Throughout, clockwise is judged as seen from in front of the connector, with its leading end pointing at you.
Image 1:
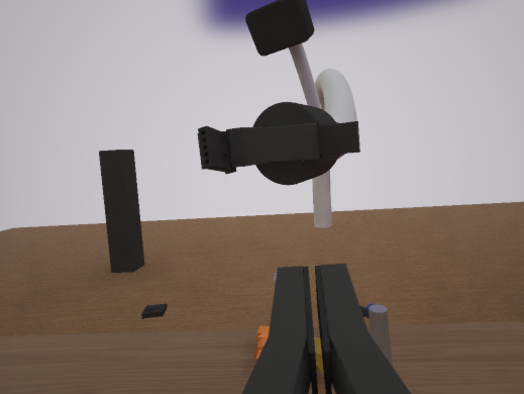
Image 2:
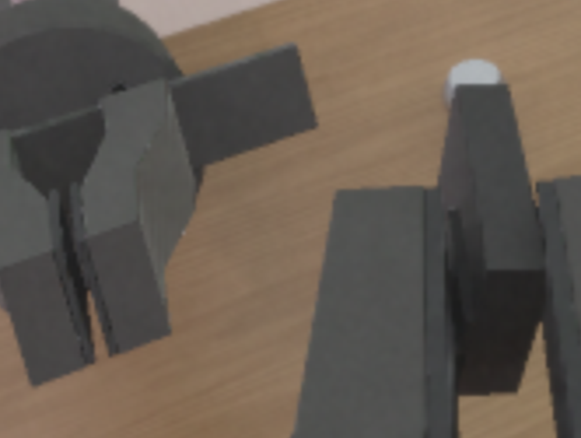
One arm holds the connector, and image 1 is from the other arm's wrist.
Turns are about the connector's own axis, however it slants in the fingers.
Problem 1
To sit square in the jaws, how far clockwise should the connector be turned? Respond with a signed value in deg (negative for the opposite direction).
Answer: 10

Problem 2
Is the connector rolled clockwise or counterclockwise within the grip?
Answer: Counterclockwise

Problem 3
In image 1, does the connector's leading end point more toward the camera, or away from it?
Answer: Toward

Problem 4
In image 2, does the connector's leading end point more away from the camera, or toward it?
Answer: Away
